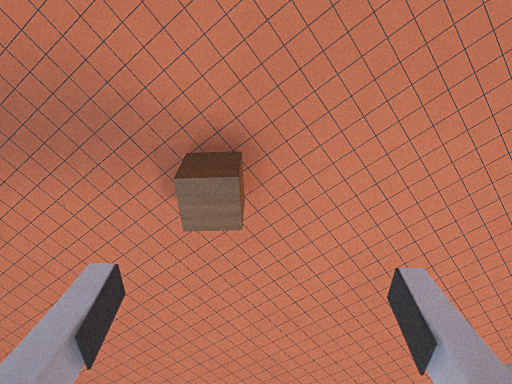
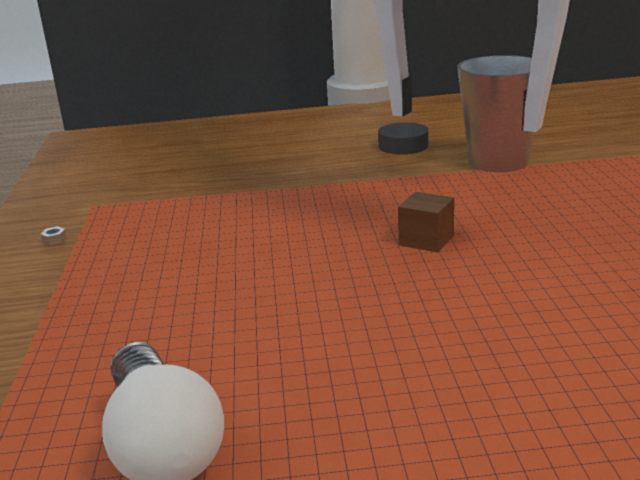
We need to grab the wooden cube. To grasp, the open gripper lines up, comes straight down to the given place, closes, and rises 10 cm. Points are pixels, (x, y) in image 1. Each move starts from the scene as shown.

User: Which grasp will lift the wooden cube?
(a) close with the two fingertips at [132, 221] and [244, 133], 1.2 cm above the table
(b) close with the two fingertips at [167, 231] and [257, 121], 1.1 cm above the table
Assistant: (b)
